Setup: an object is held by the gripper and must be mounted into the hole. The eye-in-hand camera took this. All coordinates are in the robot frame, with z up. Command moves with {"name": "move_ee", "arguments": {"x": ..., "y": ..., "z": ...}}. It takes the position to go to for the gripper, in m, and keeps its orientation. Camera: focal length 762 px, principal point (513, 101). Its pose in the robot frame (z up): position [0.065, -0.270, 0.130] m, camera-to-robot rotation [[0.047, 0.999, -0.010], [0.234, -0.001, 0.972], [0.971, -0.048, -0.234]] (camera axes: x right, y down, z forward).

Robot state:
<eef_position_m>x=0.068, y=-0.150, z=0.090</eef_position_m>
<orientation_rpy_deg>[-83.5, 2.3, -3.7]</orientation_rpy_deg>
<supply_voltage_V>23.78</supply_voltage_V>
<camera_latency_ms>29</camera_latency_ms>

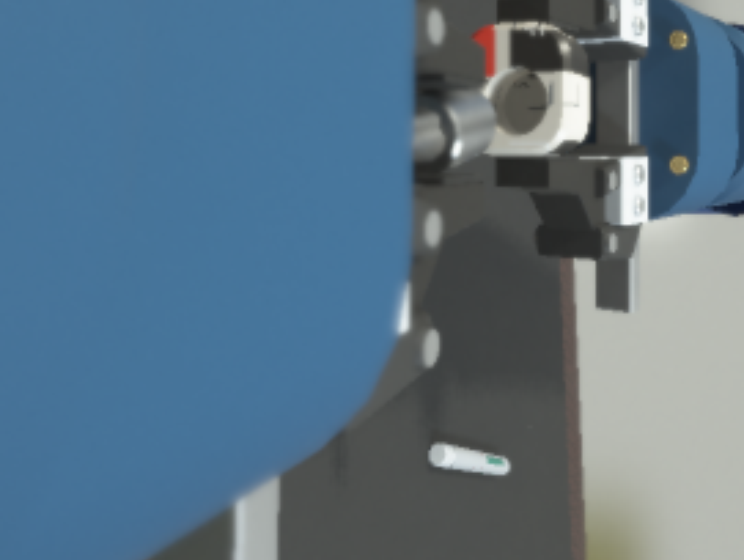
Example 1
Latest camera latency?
29 ms
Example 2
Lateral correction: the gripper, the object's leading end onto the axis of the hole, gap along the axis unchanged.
{"name": "move_ee", "arguments": {"x": 0.063, "y": -0.150, "z": 0.090}}
